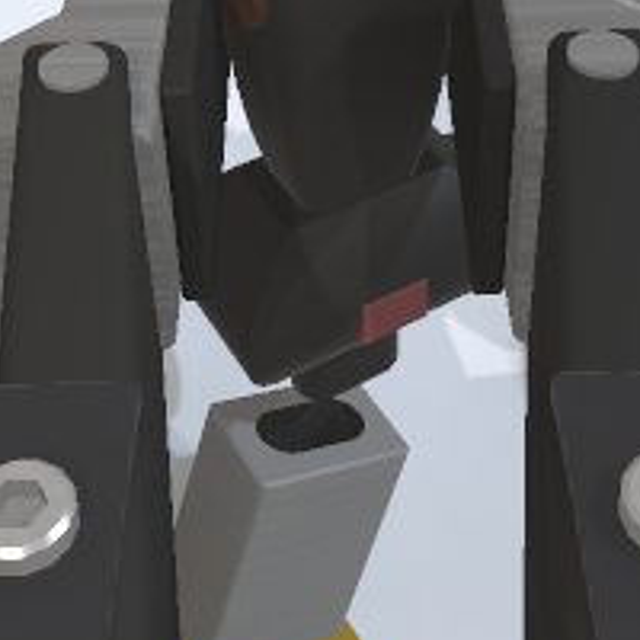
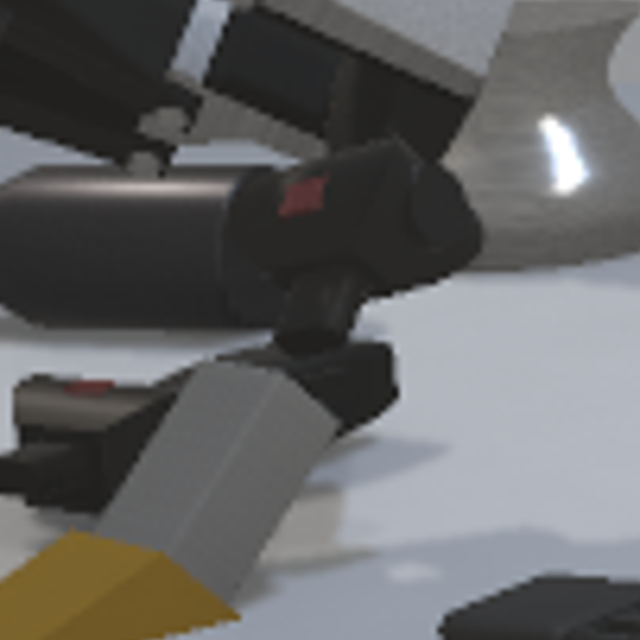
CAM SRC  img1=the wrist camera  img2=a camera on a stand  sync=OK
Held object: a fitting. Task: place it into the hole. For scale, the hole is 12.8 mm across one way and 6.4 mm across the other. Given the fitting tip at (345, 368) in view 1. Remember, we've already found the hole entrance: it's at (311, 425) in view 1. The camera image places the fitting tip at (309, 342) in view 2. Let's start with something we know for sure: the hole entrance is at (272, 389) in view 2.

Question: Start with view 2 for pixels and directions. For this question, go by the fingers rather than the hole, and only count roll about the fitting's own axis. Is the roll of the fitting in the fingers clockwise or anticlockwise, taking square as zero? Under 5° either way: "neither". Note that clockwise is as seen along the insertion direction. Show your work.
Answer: Across its tip, its midline runs from (296, 330) to (322, 353)
Square in the fingers, that would run from (291, 334) to (328, 350)
So it's rolled about 30° anticlockwise
Final answer: Anticlockwise

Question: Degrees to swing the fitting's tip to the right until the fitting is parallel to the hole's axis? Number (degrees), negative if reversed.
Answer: -10

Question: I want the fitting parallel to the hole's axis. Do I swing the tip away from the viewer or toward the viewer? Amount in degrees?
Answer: 16° away

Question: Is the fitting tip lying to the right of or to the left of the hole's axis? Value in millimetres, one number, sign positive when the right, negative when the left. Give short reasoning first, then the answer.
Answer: Tip at (309, 342), hole at (272, 389)
Gap along the axis ≈ 7.6 mm
Pushed straight in, it lands at (279, 390)
Its miss has a component of 6.5 px to the right
Scale that way ≈ 7.71 px/mm
Offset = 6.5 / 7.71 = 0.8 mm
Final answer: 0.8

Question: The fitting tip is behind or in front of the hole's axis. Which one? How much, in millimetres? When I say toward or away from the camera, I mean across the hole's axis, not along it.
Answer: 1.7 mm in front

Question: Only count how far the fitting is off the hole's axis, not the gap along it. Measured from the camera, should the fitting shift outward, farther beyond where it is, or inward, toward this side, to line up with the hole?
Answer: Outward

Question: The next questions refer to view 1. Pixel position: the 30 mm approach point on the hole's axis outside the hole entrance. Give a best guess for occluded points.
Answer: (389, 192)

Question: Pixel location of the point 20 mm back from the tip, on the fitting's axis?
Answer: (341, 228)

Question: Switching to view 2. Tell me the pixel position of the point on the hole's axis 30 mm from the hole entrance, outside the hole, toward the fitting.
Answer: (390, 201)

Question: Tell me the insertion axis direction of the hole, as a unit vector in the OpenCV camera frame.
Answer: [-0.52, 0.82, -0.24]

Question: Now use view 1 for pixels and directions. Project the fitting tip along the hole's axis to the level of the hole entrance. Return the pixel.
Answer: (326, 422)
